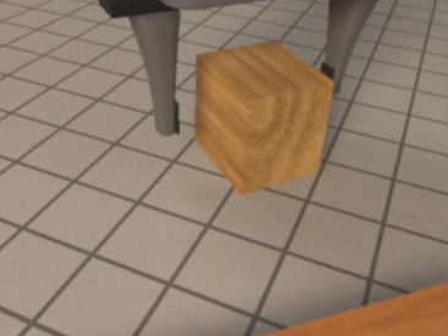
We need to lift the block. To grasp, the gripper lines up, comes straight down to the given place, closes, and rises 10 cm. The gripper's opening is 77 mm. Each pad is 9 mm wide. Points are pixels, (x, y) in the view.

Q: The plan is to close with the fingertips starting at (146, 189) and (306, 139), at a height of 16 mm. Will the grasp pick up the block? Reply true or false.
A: false
